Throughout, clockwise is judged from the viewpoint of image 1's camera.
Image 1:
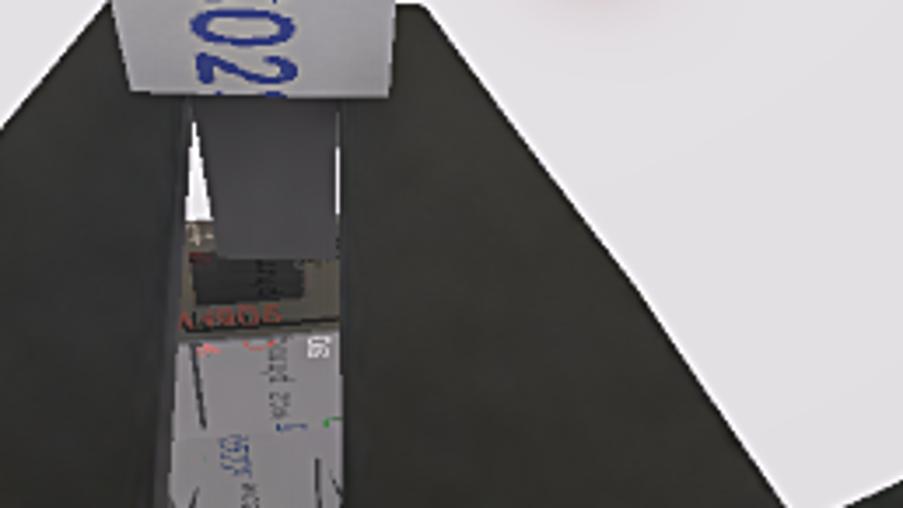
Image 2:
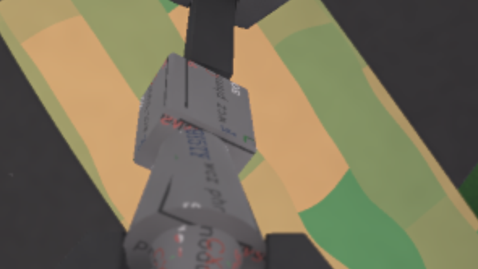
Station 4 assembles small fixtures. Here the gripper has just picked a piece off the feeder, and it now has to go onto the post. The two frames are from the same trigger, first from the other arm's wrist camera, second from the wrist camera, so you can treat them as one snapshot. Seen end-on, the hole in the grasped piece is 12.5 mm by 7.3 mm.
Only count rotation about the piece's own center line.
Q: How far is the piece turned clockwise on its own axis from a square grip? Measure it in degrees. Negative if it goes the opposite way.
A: -31
